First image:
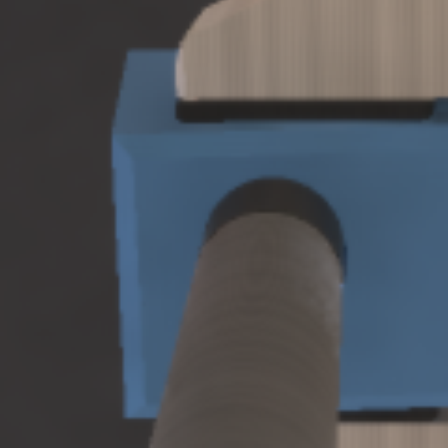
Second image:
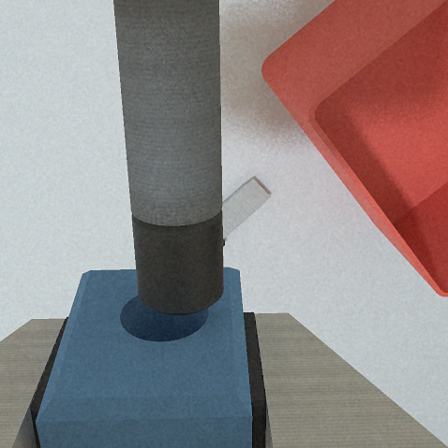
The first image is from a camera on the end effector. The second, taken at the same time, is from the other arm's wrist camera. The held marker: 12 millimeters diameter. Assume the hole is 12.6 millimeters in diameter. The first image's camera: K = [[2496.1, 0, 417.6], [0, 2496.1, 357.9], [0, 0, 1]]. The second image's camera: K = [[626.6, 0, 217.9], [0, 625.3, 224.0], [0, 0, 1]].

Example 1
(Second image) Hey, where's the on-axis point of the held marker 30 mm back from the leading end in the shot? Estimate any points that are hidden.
(170, 83)
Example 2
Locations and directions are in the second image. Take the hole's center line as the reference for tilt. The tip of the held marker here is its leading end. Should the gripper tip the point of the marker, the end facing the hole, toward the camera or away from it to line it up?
Away from it
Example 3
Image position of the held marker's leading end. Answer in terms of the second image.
(181, 295)
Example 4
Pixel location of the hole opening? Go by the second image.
(164, 313)
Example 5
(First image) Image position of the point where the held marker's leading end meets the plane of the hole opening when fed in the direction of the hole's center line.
(273, 234)
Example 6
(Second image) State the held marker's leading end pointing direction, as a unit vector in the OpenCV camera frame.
[0.02, 0.90, 0.43]
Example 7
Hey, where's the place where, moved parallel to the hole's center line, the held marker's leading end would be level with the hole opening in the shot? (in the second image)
(182, 312)
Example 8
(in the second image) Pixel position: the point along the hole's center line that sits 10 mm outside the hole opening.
(160, 253)
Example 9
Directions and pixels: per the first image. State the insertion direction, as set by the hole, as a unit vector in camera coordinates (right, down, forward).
[-0.08, -0.29, 0.95]
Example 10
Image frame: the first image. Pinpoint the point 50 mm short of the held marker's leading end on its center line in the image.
(248, 426)
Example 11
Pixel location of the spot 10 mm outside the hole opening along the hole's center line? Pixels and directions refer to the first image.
(278, 293)
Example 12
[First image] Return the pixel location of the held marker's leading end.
(273, 242)
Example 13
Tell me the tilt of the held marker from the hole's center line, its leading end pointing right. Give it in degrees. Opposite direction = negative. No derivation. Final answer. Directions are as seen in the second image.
-0.3
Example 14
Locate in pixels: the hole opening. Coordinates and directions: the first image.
(275, 262)
